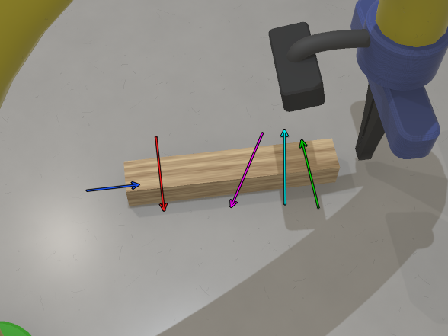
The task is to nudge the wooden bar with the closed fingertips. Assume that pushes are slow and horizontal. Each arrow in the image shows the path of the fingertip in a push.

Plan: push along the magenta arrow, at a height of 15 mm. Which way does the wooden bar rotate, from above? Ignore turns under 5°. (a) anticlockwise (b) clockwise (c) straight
b
